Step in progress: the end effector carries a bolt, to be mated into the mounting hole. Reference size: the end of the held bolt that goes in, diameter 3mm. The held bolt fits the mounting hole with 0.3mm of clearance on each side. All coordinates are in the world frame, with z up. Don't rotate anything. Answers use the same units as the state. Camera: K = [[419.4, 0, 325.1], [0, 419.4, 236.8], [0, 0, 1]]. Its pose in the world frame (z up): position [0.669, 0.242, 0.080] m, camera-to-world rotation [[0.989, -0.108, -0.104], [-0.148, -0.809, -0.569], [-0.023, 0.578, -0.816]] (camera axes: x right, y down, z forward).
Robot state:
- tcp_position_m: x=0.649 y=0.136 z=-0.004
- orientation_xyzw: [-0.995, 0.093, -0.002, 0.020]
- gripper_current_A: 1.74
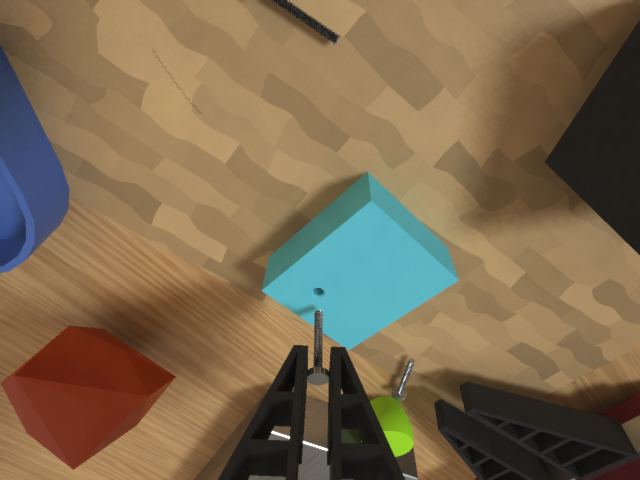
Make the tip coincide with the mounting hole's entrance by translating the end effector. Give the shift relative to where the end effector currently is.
x=0.001 y=0.007 z=-0.003

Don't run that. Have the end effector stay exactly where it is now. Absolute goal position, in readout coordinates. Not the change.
x=0.649 y=0.136 z=-0.004

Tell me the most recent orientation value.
[-0.995, 0.093, -0.002, 0.020]
